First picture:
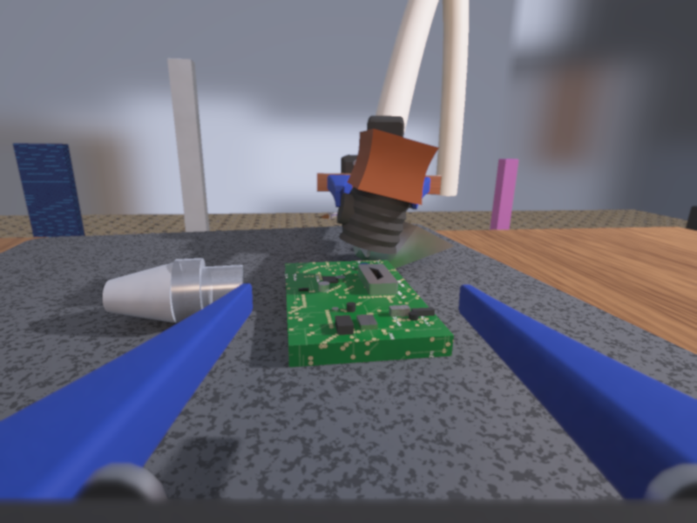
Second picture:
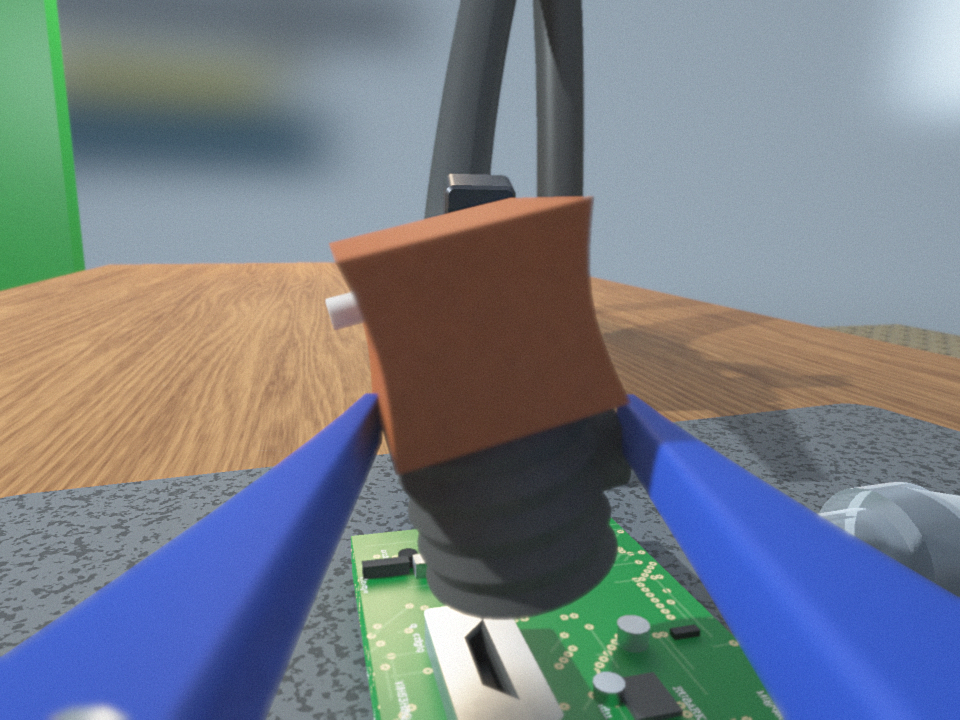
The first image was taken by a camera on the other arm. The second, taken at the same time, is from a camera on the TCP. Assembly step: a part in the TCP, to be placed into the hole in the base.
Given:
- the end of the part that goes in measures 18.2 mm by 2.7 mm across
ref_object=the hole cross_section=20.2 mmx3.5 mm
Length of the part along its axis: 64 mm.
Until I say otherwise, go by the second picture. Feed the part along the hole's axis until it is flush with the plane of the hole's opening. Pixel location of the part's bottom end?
[525, 645]
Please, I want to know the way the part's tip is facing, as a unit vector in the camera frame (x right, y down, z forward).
[0.22, 0.94, 0.27]
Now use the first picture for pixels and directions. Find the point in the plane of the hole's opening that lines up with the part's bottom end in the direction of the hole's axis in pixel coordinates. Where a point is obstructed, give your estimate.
[364, 274]
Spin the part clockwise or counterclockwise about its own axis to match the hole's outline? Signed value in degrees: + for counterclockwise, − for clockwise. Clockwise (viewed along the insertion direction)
1
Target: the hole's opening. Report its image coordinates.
[376, 273]
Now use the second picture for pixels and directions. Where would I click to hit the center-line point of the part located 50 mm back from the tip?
[462, 311]
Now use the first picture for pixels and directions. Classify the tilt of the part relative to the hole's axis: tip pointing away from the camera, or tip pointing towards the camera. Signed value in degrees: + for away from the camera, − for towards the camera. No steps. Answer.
-4
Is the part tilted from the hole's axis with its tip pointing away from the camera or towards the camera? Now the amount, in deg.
Towards, 4 degrees
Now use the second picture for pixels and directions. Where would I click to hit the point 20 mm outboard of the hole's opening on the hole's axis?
[487, 552]
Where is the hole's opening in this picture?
[486, 657]
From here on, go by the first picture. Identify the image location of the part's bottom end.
[365, 253]
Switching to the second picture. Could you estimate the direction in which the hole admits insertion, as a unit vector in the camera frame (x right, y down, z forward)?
[-0.01, 0.98, 0.20]
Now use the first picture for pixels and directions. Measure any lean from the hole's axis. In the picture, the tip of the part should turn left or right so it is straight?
right
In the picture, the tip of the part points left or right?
left
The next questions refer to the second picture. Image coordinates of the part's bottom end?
[526, 580]
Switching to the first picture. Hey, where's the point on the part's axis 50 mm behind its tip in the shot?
[389, 165]
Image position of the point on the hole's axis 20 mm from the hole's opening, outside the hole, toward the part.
[378, 239]
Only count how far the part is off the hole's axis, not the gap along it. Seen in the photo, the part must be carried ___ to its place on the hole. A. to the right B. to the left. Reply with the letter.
A
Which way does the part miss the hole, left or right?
left
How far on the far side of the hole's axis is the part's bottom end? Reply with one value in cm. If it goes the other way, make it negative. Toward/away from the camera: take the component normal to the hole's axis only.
-0.35
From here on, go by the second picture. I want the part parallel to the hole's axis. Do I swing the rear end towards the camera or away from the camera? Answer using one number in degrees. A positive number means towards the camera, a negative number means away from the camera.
-5
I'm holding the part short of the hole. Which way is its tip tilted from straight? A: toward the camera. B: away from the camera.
B
